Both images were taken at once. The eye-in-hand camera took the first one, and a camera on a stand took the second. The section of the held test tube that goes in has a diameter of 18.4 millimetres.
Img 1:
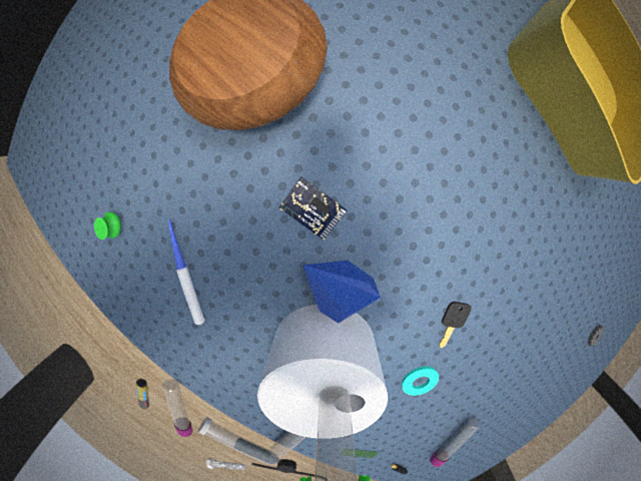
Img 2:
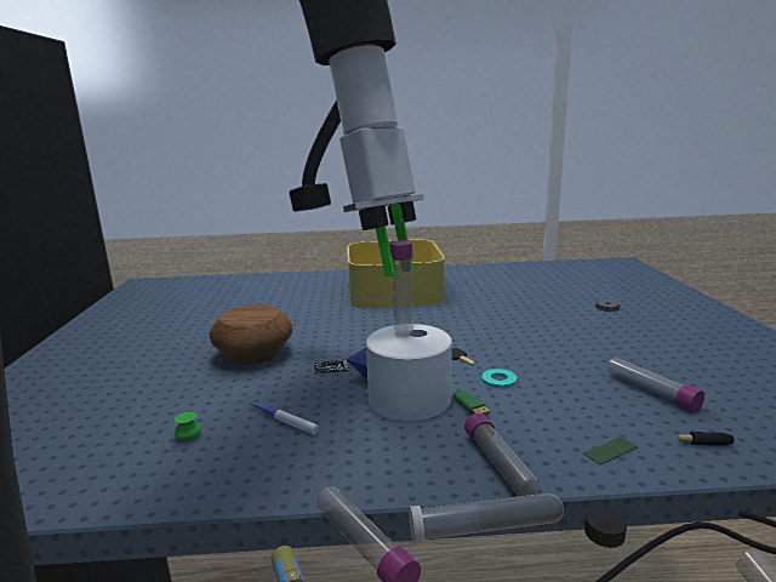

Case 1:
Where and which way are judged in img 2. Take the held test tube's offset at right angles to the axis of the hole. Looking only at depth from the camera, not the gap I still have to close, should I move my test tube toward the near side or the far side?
Toward the far side.
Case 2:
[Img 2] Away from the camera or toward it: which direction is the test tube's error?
Toward the camera.
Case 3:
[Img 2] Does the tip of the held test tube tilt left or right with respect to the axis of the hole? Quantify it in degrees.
1° right
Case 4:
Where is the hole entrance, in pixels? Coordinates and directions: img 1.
[350, 403]
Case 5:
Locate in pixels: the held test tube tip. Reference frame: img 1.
[334, 395]
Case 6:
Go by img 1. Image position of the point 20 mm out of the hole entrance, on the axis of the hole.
[351, 429]
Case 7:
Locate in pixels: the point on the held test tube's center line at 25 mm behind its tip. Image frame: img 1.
[334, 427]
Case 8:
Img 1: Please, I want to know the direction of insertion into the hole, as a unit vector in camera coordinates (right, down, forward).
[0.03, -0.26, 0.96]
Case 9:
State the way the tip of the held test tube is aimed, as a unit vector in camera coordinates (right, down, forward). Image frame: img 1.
[0.02, -0.23, 0.97]
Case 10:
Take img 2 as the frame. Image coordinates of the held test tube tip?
[404, 333]
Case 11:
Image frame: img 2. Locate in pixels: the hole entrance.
[417, 333]
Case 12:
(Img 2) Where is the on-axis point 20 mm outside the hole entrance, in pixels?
[417, 314]
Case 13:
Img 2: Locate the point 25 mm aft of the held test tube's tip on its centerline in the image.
[403, 309]
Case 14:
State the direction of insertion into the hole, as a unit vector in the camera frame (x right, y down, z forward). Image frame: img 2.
[0.03, 0.95, 0.31]
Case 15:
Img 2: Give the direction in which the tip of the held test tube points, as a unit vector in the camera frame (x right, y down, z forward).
[0.05, 0.96, 0.29]
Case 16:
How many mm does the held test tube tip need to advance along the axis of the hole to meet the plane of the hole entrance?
0.4 mm
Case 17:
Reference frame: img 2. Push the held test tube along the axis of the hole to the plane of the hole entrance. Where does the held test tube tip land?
[404, 333]
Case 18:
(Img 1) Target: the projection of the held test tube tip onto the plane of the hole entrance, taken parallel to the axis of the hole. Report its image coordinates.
[334, 394]
